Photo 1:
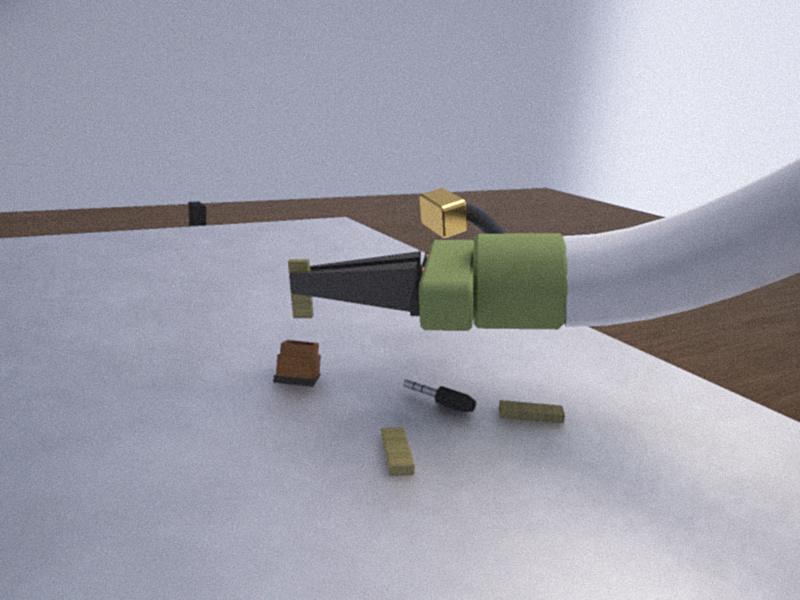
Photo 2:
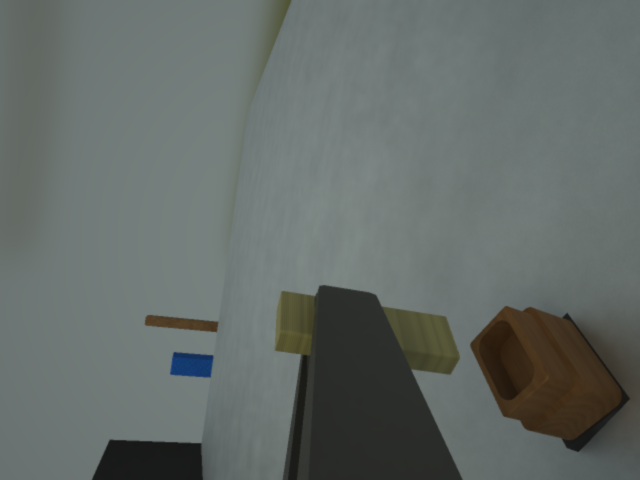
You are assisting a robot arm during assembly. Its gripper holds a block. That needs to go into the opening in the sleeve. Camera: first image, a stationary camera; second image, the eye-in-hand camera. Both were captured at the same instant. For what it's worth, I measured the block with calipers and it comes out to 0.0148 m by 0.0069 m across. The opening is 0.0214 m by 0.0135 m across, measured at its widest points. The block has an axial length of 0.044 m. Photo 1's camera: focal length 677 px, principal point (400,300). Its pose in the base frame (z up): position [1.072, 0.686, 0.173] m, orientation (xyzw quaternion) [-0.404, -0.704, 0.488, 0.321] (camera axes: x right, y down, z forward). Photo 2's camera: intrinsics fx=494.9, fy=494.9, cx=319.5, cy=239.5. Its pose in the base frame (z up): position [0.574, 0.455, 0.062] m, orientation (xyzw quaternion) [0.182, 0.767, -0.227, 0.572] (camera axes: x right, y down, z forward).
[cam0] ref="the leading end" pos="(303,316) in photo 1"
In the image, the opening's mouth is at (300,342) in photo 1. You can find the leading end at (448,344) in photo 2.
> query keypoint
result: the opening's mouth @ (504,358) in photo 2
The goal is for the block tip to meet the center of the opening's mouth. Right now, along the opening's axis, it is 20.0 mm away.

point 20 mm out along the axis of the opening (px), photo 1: (301,316)
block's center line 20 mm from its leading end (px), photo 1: (301,291)
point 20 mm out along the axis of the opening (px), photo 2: (446,341)
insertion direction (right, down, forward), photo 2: [0.88, 0.31, 0.36]
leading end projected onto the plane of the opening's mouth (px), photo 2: (506,361)
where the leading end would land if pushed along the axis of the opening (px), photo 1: (301,343)
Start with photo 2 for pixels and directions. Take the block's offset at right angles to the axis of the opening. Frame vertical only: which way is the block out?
Toward the bottom
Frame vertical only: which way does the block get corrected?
Toward the top
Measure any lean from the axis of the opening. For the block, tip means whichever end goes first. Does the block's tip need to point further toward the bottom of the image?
Yes
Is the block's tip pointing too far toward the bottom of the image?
No
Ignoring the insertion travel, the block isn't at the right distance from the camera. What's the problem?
It's too close to the camera.
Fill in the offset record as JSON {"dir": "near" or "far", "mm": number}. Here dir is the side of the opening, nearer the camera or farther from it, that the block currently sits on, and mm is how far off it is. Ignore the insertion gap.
{"dir": "near", "mm": 0.9}
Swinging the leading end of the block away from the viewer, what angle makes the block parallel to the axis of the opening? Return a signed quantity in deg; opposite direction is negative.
13
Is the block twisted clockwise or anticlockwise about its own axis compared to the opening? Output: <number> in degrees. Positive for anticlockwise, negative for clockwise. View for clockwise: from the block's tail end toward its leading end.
0
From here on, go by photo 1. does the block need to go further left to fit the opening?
yes
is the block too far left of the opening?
no
